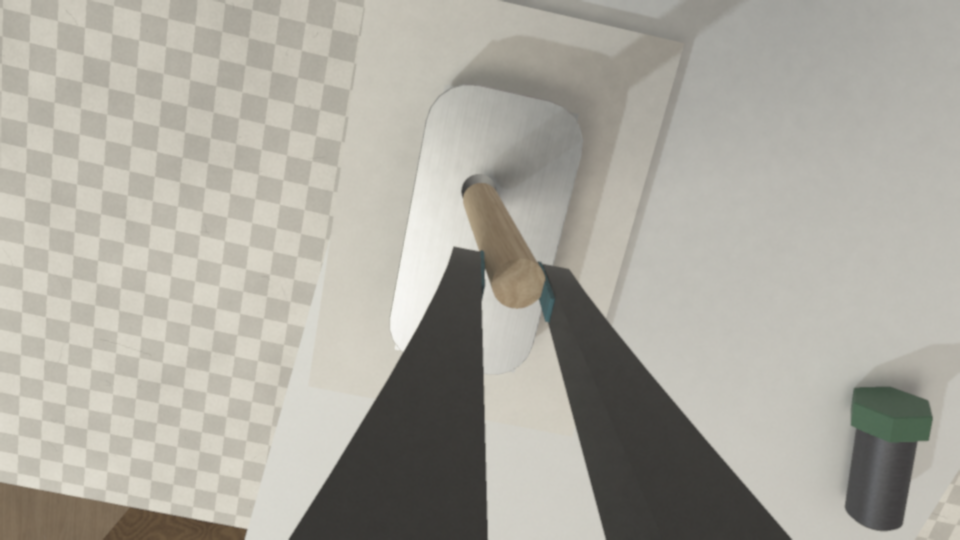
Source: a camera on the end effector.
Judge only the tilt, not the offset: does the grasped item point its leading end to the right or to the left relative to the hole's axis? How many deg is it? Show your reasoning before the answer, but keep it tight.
Leading end at (480, 200)
50 mm back along its center line: (506, 258)
If it were straight, that would be at (481, 238)
The difference has a component of 26.0 px to the right
At about 4.63 px/mm, that's 26.0 / 4.63 = 5.6 mm
Its back end leans asin(5.6 / 50) = 6° that way, so its leading end points to the left
Answer: 6 deg left
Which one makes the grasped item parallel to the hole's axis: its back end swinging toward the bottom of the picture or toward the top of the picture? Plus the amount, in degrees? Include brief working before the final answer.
Leading end at (480, 200)
50 mm back along its center line: (506, 258)
If it were straight, that would be at (481, 238)
The difference has a component of 20.2 px toward the bottom of the picture
At about 4.5 px/mm, that's 20.2 / 4.5 = 4.5 mm
Its back end leans asin(4.5 / 50) = 5° that way, so its leading end points toward the top of the picture
Answer: 5 deg up
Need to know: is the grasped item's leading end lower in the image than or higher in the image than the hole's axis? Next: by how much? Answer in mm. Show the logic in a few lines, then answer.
Leading end at (480, 200), hole at (478, 191)
Gap along the axis ≈ 8.9 mm
Pushed straight in, it lands at (480, 195)
Its miss has a component of 4.1 px toward the bottom of the picture
Scale that way ≈ 3.25 px/mm
Offset = 4.1 / 3.25 = 1.3 mm
Answer: 1.3 mm lower
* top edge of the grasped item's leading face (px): (481, 182)
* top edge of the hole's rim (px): (478, 173)
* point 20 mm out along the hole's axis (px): (478, 202)
